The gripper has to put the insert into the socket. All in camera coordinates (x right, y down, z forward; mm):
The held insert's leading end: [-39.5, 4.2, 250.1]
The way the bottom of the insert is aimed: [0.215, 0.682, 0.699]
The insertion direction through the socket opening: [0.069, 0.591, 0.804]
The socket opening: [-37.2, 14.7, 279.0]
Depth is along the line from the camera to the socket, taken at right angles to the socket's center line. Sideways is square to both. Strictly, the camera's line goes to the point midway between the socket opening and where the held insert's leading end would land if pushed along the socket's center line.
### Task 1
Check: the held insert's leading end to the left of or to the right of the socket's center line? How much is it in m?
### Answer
Left, 0.003 m
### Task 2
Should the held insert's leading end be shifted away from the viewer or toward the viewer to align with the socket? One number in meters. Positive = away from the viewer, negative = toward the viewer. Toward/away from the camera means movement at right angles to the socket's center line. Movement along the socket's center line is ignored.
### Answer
+0.008
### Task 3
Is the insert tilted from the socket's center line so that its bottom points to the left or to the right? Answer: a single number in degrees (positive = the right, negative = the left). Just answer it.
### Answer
+5
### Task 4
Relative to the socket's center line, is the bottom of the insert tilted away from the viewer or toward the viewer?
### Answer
Toward
